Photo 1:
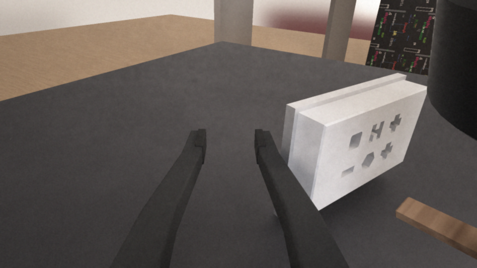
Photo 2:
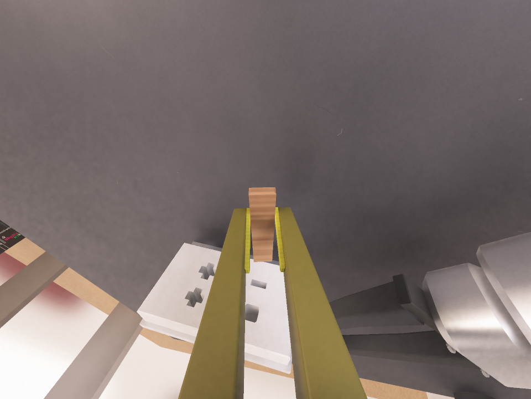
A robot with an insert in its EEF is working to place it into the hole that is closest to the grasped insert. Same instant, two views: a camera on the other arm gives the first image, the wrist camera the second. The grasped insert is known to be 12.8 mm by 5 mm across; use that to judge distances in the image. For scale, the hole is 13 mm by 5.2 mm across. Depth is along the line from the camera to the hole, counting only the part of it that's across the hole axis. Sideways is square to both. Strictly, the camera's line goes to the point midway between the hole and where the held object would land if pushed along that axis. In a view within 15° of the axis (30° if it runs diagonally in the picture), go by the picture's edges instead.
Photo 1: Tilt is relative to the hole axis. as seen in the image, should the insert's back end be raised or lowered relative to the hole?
it should be lowered.
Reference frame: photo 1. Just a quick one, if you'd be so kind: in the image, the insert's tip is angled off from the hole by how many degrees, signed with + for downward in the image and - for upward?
+5°
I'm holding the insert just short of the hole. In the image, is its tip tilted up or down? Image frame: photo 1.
Down
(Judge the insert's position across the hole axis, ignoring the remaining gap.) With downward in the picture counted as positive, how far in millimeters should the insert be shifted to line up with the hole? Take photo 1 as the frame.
-1 mm
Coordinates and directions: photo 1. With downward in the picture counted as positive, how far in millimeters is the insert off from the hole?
+1 mm
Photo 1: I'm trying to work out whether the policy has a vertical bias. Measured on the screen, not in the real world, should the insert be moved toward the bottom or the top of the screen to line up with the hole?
Top
